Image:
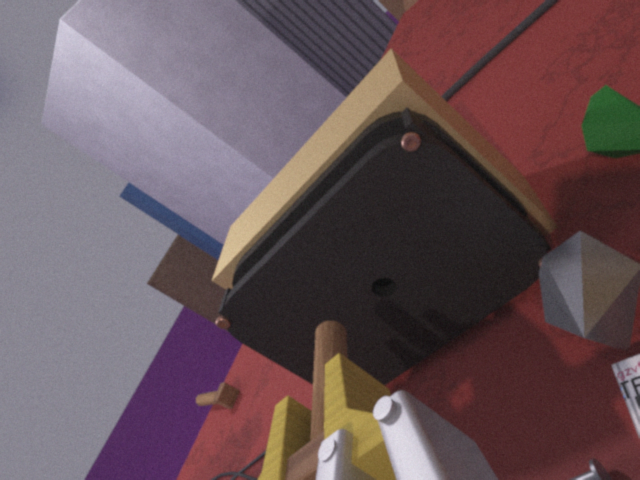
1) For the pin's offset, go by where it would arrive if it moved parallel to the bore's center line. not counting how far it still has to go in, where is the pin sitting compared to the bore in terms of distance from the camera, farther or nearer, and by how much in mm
nearer, 15.7 mm
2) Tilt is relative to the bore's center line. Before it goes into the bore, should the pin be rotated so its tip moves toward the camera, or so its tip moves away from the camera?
It should be rotated so its tip moves toward the camera.
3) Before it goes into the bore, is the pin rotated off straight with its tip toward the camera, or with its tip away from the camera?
It's rotated with its tip away from the camera.
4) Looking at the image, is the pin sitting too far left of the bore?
Yes
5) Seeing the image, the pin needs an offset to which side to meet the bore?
The right
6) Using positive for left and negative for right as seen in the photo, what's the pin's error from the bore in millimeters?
+19.0 mm
